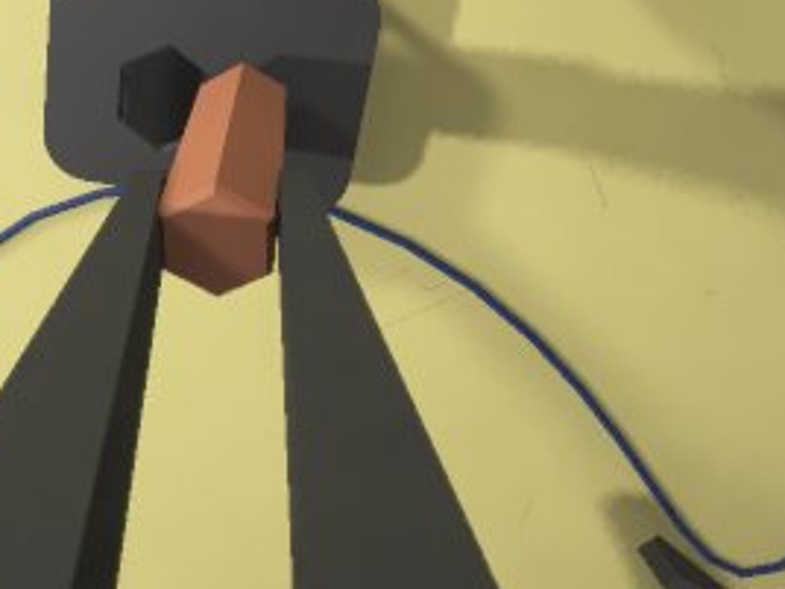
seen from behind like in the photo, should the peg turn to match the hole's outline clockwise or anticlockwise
clockwise
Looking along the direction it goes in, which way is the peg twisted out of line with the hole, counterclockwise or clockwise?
It's twisted 7.5° counterclockwise out of line.
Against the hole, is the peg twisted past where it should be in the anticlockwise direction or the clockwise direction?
anticlockwise
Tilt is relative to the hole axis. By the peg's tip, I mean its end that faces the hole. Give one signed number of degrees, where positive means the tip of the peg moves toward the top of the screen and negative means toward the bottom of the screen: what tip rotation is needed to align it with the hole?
-9.3
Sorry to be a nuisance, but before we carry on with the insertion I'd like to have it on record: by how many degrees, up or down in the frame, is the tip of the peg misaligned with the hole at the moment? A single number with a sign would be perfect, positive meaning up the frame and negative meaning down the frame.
+9.3°
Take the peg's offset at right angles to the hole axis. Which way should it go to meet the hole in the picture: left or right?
Left
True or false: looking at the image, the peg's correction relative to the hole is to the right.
False
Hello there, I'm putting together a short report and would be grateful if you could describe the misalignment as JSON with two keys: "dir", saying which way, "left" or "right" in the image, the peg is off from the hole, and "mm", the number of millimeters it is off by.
{"dir": "right", "mm": 19}
